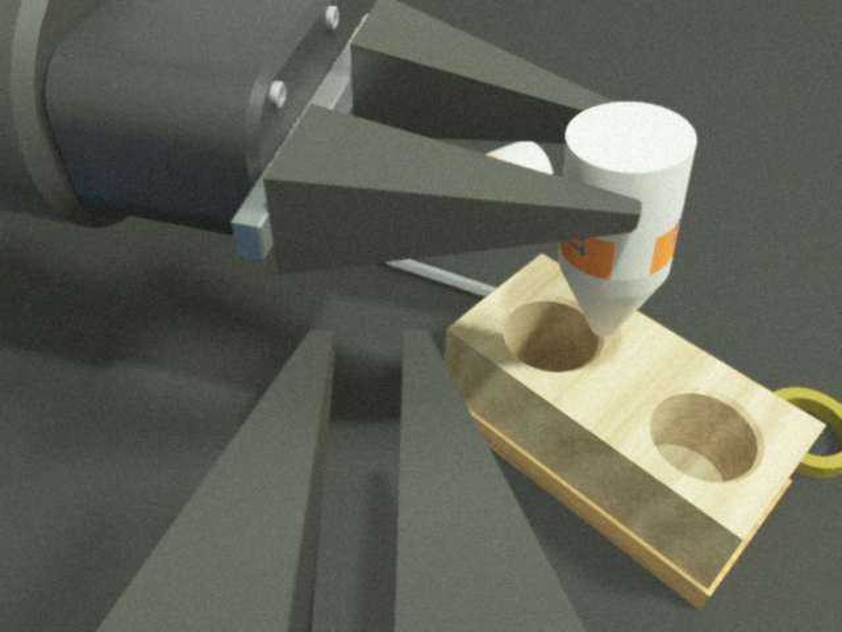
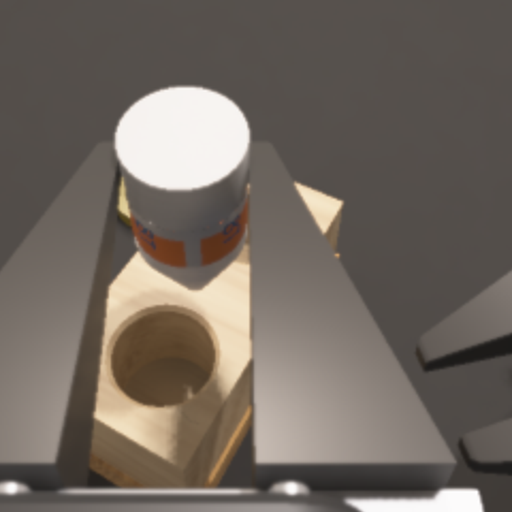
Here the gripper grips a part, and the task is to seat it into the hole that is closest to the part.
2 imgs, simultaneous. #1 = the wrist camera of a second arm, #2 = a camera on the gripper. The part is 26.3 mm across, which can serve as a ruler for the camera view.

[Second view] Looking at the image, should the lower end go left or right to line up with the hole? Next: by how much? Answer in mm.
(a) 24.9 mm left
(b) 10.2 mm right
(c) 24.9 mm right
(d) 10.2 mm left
d
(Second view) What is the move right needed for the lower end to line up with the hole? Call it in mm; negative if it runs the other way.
-10.2
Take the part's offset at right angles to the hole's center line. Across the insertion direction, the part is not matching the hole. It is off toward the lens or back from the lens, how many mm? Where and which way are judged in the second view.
Back from the lens, 11.4 mm.
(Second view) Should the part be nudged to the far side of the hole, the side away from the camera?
No
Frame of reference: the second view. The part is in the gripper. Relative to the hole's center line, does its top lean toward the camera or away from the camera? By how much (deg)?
toward, 6°
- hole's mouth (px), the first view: [551, 332]
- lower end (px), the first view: [603, 327]
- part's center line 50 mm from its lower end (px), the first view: [625, 168]
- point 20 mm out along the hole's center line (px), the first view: [562, 282]
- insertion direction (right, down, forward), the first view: [-0.02, 0.68, 0.73]
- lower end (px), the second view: [195, 279]
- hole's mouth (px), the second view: [162, 354]
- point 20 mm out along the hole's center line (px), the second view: [157, 312]
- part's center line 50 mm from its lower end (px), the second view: [184, 161]
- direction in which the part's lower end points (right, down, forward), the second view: [0.00, 0.65, 0.76]
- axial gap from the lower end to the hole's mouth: 14.9 mm
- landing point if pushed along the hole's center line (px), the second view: [197, 311]
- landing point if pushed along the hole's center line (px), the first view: [593, 363]
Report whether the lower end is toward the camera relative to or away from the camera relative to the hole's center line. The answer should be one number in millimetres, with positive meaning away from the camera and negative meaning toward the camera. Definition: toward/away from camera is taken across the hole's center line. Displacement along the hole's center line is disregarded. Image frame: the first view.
-7.7
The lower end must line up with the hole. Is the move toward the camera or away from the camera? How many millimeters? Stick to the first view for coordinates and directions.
away, 7.7 mm
